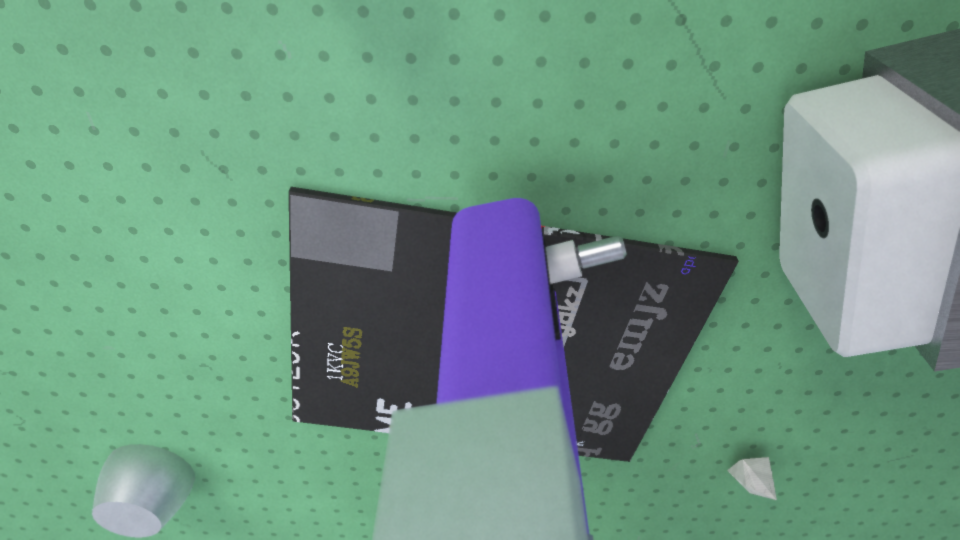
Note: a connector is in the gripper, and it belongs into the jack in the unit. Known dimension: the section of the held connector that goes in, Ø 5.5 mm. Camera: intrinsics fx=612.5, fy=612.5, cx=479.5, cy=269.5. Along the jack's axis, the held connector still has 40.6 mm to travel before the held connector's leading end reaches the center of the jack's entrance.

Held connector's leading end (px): (624, 246)
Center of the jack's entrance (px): (820, 218)
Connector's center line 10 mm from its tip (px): (581, 257)
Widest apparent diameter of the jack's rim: 28 px
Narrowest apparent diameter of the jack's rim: 11 px
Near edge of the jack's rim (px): (825, 217)
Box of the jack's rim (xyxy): [814, 204, 826, 232]
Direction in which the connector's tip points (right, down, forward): [0.95, -0.24, -0.21]
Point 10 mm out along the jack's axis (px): (770, 228)
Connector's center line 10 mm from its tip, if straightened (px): (581, 255)
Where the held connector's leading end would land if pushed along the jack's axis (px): (811, 207)
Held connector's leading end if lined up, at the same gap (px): (627, 257)

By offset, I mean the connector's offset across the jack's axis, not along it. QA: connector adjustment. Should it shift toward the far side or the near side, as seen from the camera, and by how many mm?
Near side, 3 mm

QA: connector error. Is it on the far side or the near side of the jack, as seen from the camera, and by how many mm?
Far side, 3 mm

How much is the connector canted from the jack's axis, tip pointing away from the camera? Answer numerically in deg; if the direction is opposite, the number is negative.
-2

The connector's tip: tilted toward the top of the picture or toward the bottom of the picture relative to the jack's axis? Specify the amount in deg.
3° up

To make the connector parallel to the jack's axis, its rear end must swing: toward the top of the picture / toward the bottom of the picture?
Up
